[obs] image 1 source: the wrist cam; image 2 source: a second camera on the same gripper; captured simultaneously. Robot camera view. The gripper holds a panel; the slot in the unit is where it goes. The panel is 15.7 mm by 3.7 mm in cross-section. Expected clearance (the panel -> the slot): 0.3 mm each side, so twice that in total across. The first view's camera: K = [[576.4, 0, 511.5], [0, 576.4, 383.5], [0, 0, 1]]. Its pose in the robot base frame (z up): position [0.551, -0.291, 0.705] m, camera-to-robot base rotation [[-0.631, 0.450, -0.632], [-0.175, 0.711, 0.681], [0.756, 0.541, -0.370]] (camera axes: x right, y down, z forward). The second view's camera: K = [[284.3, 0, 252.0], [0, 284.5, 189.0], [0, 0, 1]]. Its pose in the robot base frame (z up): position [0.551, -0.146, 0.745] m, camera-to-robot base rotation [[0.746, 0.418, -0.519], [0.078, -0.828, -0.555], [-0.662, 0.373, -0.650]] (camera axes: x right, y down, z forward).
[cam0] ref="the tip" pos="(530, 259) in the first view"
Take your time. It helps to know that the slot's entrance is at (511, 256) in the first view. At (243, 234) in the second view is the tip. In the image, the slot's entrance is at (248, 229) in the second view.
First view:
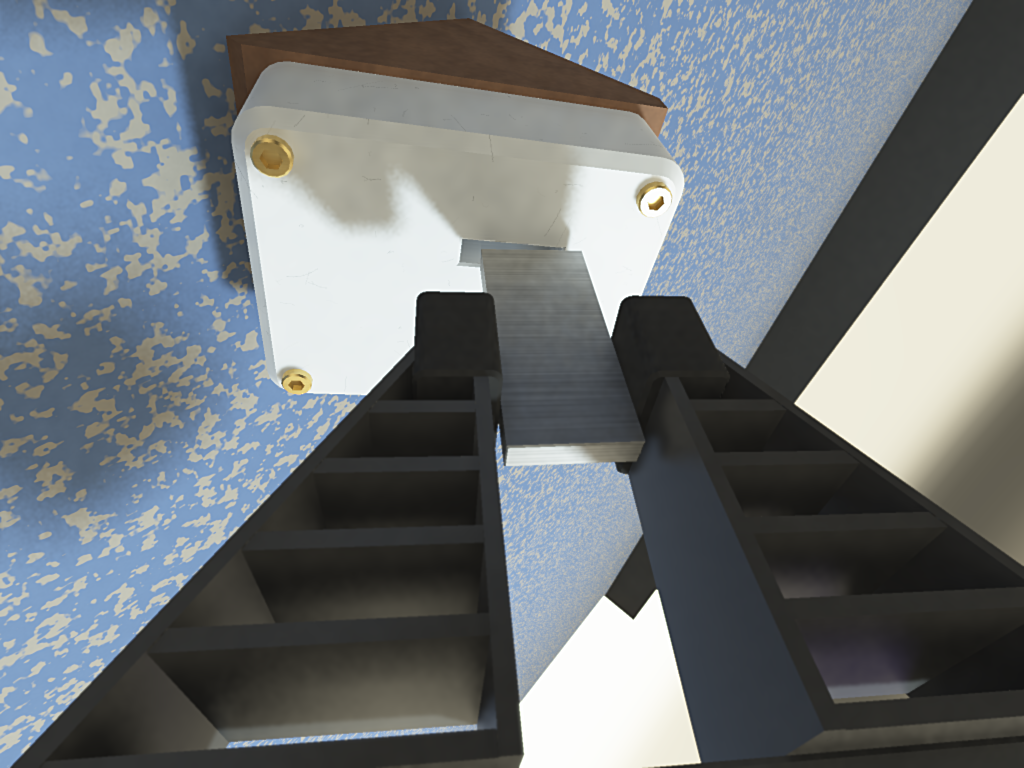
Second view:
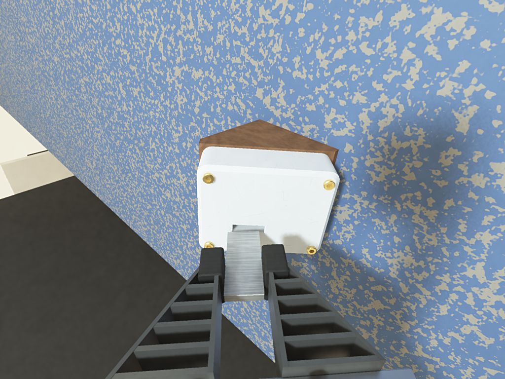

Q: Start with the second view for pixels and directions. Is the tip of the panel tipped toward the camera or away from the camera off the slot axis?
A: away
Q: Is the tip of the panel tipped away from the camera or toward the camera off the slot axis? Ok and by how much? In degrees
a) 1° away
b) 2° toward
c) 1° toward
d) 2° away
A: d
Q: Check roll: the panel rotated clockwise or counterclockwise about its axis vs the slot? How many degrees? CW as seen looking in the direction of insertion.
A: counterclockwise, 5°
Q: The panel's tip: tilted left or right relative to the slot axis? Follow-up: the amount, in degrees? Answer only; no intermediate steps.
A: left, 1°
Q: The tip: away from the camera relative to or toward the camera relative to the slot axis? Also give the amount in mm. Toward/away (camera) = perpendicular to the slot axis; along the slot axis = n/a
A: away, 1.1 mm
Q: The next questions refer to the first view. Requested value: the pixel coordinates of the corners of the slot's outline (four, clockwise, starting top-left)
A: (462, 240), (562, 249), (556, 271), (459, 263)
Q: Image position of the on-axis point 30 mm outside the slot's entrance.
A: (541, 388)
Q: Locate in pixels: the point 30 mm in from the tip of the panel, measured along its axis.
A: (562, 402)
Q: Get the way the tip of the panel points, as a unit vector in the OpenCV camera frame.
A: [-0.11, -0.73, 0.68]
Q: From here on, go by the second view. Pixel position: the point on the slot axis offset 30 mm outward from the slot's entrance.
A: (249, 277)
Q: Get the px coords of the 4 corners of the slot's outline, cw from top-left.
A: (232, 225), (265, 226), (264, 232), (232, 231)
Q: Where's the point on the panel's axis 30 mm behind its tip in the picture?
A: (244, 282)
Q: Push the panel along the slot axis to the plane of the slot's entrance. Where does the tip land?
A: (243, 230)
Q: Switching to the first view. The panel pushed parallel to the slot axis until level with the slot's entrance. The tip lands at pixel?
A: (528, 250)
